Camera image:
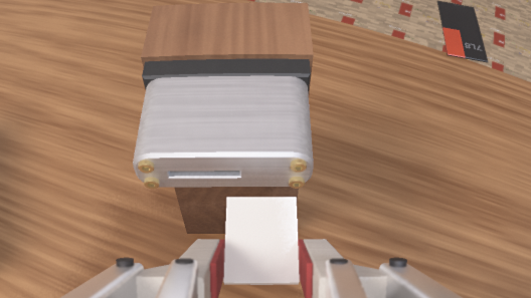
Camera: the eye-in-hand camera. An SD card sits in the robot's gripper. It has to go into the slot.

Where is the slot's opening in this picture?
(203, 174)
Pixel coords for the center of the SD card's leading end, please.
(261, 198)
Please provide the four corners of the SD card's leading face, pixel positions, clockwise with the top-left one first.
(227, 196), (296, 196), (295, 199), (227, 199)
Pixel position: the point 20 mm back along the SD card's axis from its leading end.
(261, 250)
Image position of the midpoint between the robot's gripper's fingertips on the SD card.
(261, 255)
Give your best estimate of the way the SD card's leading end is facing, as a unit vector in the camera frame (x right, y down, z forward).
[0.00, -0.88, 0.48]
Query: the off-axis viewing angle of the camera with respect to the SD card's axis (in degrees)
59°
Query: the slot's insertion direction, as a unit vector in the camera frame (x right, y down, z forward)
[0.00, -0.87, 0.48]
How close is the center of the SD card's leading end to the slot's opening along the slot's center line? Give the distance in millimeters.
8 mm
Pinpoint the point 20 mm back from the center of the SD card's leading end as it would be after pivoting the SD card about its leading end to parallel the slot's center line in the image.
(261, 249)
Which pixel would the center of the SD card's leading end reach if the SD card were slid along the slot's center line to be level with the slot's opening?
(261, 179)
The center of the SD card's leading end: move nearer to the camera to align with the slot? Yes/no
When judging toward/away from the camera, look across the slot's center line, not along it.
yes
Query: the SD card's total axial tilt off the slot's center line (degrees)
0°
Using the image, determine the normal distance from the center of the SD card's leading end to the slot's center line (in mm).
21 mm
